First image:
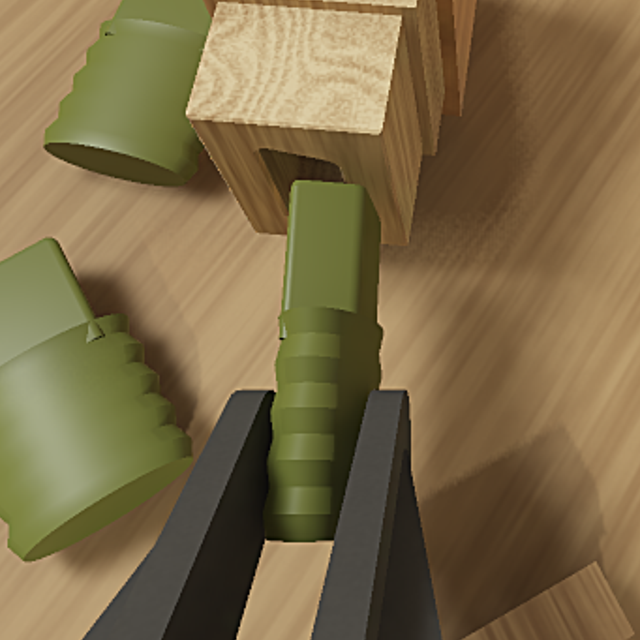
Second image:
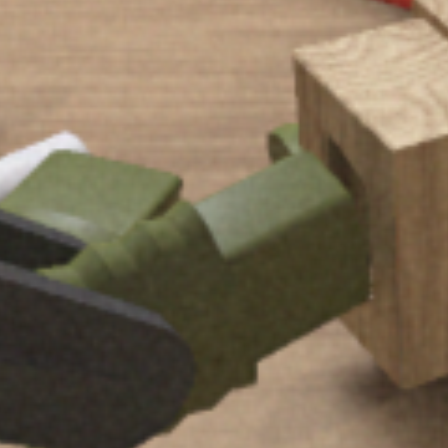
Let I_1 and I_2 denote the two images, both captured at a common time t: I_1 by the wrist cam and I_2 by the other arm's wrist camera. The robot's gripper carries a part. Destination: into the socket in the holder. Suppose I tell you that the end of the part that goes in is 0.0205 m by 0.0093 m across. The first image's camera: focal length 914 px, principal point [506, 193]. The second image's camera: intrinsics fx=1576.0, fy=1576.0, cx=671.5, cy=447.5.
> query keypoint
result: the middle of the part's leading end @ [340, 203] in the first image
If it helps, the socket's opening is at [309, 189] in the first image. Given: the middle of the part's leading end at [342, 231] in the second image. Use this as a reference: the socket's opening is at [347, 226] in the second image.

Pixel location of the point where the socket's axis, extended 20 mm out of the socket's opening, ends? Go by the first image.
[281, 325]

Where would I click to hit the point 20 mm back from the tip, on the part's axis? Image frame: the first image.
[331, 352]

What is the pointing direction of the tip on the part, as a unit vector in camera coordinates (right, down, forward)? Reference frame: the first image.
[0.00, -0.95, 0.32]

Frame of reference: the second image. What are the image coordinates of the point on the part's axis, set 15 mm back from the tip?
[233, 289]

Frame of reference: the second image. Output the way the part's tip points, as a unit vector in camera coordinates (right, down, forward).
[0.74, -0.50, 0.44]

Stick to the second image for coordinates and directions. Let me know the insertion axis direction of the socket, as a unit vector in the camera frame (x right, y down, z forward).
[0.79, -0.36, 0.49]

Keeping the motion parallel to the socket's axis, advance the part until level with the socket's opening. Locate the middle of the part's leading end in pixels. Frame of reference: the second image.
[369, 222]

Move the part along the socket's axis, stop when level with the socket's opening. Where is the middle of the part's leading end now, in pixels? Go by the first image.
[345, 180]

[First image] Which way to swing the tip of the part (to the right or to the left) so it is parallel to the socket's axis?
right

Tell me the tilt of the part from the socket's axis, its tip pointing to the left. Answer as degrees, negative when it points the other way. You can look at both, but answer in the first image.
7.0

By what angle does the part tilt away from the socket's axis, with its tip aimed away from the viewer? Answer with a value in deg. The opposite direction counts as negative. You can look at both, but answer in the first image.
-6.4

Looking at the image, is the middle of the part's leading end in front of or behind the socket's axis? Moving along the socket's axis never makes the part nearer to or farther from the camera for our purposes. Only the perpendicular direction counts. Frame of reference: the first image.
in front

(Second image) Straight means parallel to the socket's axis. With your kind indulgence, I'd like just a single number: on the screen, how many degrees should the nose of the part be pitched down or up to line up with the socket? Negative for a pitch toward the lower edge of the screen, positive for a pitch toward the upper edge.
-9.5°

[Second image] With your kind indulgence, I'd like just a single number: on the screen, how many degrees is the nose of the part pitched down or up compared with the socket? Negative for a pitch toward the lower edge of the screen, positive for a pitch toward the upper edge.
+9.5°
